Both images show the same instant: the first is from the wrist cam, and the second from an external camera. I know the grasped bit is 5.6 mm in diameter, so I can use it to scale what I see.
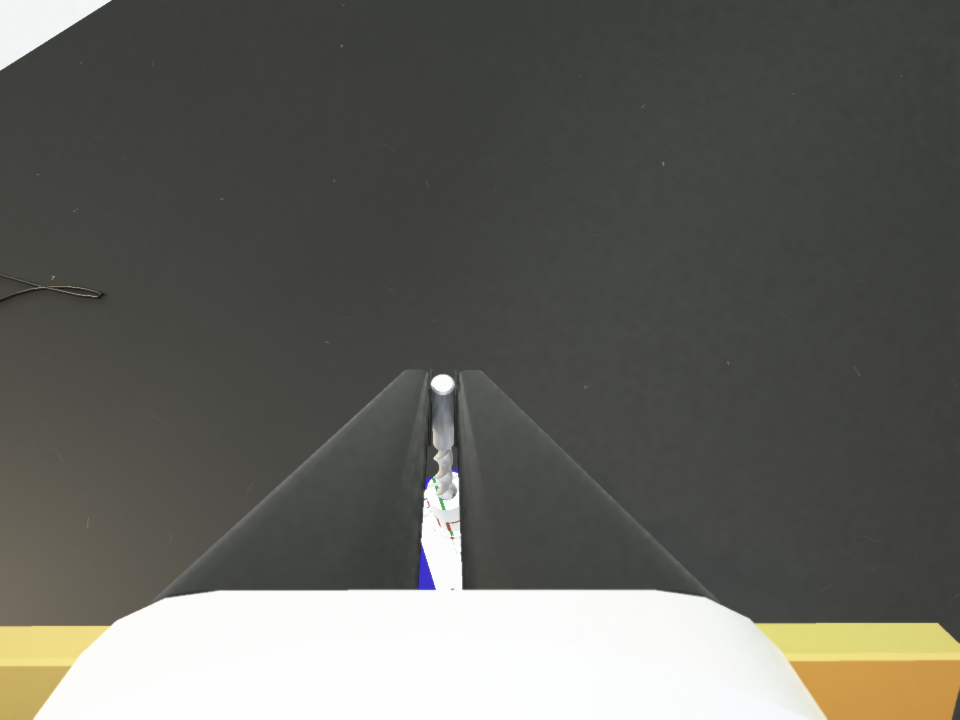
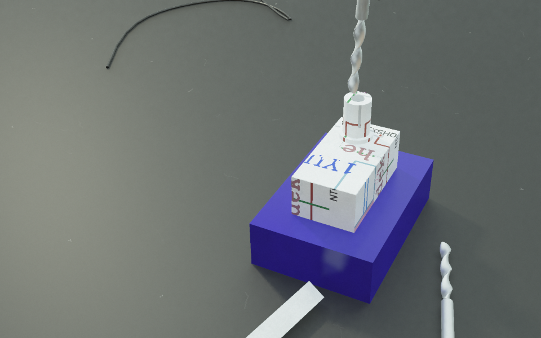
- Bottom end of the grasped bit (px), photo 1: [443, 495]
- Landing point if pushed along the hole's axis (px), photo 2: [351, 101]
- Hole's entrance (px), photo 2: [357, 98]
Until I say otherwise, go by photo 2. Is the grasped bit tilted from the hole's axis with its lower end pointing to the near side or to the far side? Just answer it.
Far side
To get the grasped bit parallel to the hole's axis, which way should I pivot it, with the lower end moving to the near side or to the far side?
Near side
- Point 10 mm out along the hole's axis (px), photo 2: [358, 80]
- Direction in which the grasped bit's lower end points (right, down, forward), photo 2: [-0.03, 0.74, 0.67]
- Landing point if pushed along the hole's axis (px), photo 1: [445, 502]
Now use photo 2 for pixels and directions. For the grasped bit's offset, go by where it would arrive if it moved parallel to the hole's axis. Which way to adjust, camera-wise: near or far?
Far.
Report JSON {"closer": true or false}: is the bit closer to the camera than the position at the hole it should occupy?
{"closer": true}
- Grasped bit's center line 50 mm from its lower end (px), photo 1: [443, 426]
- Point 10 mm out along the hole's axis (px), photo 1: [443, 477]
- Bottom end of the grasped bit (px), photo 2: [352, 90]
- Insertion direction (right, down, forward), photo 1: [0.08, 0.56, 0.83]
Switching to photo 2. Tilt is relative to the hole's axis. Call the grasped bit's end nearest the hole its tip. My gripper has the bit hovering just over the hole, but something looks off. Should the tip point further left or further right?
Further right.
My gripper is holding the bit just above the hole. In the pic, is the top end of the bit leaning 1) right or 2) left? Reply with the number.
1
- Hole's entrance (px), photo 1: [447, 490]
